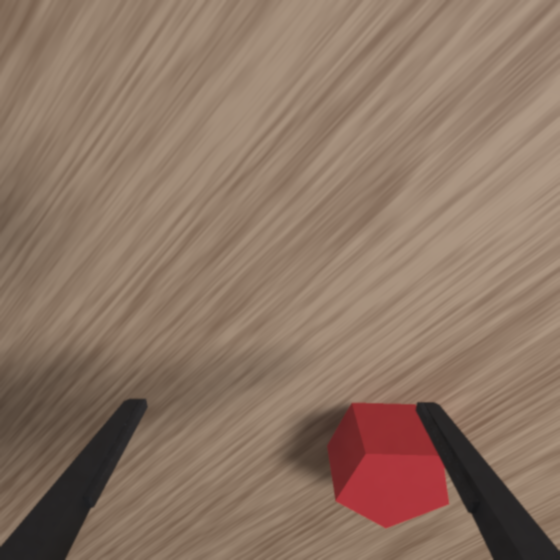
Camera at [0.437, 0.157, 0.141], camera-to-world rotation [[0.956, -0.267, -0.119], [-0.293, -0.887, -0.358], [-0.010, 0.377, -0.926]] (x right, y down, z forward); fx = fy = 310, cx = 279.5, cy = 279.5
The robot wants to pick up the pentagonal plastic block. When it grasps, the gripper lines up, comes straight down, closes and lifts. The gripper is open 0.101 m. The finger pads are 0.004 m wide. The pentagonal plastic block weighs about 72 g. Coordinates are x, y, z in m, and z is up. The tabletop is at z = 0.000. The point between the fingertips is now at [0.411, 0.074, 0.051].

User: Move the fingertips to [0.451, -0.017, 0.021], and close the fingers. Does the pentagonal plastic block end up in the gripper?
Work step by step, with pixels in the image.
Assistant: Open fingertips: [306, 470] and [489, 472]
Their height above the table: 0.021 m
Way in: clear.
The fingers overlap it by 0.012 m from their tips.
Width at the pads: 0.056 m
Once gripped, the pads press on it about 20° from head-on.
Weight: about 72 g
Center of mass: [385, 460], 0.003 m horizontally from the middle of where it's gripped
The pads can hold that.
Answer: Yes.

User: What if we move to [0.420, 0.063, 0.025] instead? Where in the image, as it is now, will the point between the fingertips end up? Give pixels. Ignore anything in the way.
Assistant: [305, 374]

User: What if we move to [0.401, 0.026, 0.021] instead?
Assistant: [290, 433]

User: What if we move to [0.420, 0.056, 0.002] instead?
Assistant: [306, 358]

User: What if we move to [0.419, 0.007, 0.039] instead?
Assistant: [337, 486]
